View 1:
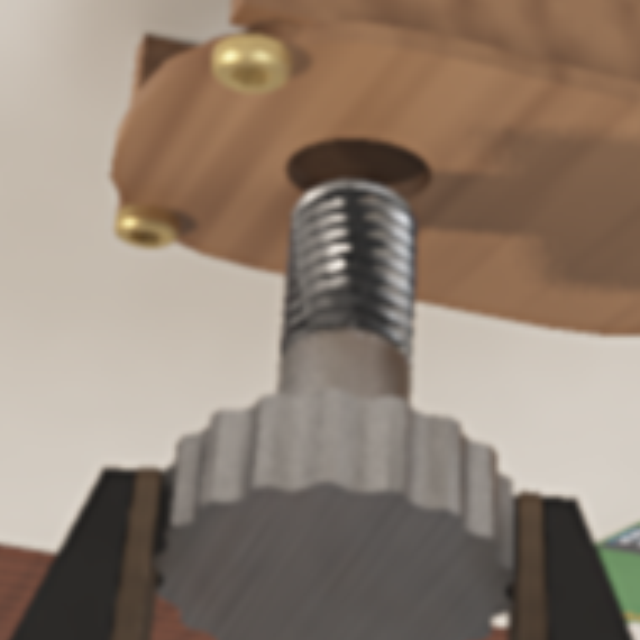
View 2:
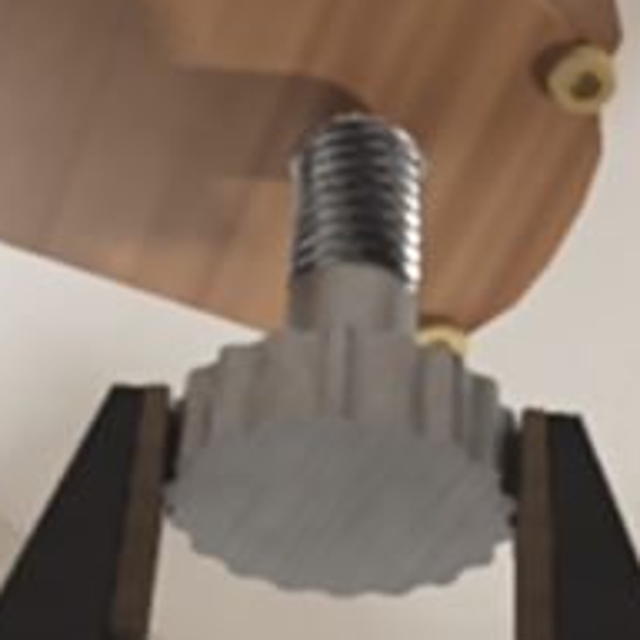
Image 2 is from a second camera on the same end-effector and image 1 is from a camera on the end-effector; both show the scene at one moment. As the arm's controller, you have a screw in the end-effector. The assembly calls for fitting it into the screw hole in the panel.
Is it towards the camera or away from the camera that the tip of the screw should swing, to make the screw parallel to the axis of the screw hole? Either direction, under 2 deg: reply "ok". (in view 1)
towards

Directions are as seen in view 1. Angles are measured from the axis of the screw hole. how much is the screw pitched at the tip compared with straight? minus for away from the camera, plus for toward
-16°

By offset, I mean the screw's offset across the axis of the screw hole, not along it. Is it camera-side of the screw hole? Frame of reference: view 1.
No.
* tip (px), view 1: [354, 220]
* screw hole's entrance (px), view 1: [358, 173]
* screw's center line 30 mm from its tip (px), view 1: [334, 552]
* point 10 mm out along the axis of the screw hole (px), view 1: [351, 292]
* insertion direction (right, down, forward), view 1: [0.07, -0.90, 0.43]
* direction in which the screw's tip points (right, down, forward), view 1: [0.07, -0.74, 0.66]
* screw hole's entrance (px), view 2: [357, 174]
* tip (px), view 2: [359, 155]
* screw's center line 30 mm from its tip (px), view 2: [340, 481]
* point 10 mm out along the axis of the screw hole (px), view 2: [353, 243]
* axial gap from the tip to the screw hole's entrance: 0.2 cm
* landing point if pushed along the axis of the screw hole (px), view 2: [360, 140]
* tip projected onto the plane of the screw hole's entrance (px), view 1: [355, 192]

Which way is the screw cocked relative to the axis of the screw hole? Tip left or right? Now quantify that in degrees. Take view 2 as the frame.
0 deg
